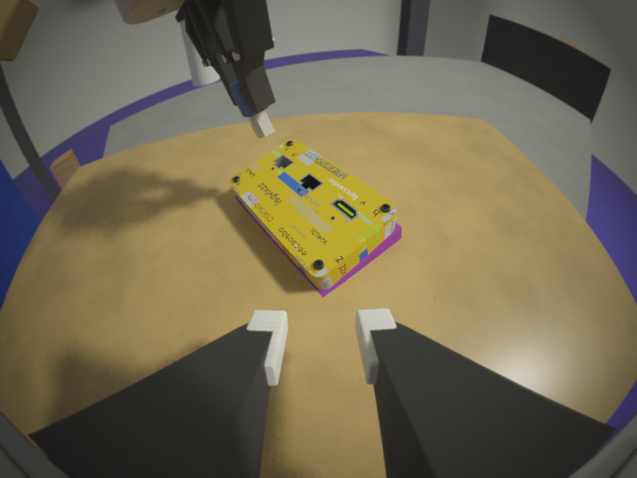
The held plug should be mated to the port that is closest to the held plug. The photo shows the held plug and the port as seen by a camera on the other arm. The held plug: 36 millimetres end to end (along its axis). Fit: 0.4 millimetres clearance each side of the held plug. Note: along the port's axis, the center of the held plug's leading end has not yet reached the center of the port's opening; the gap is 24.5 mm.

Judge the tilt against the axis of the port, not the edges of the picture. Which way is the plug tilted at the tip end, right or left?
Right
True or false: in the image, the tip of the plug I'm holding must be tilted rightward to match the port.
False
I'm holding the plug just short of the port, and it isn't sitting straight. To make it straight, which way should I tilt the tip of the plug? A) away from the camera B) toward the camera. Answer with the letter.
A
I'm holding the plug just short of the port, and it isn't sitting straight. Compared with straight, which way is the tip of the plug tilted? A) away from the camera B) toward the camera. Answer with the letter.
B
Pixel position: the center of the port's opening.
(283, 161)
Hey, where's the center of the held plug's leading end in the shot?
(266, 133)
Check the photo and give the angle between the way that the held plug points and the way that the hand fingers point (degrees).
8.9
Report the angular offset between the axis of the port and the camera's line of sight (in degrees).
52.5
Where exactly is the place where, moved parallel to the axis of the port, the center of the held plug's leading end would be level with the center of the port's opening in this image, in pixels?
(278, 163)
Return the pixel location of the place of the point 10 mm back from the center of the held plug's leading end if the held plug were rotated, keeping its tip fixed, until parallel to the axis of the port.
(261, 120)
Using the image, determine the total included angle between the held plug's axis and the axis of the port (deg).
16.4
